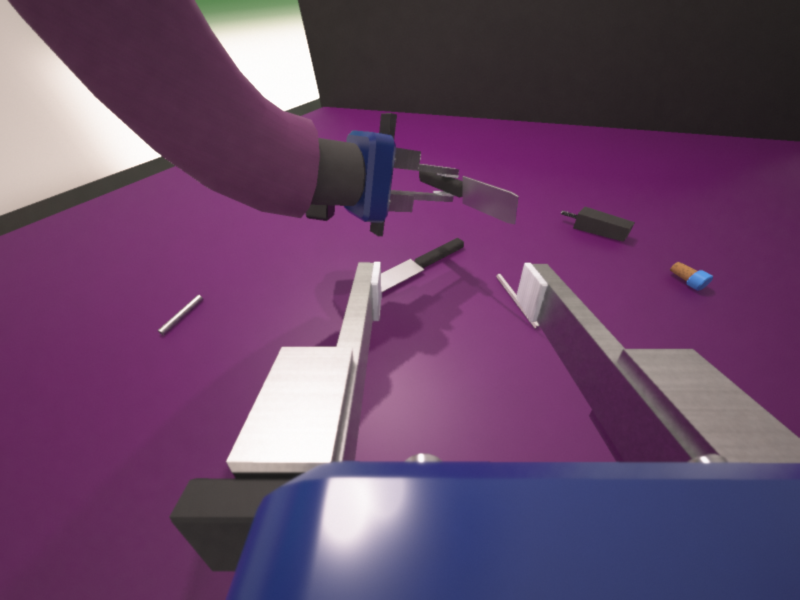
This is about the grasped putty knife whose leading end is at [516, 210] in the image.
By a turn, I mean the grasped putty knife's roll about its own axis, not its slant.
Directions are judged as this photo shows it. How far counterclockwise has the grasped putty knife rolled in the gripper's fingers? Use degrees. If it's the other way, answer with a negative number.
20
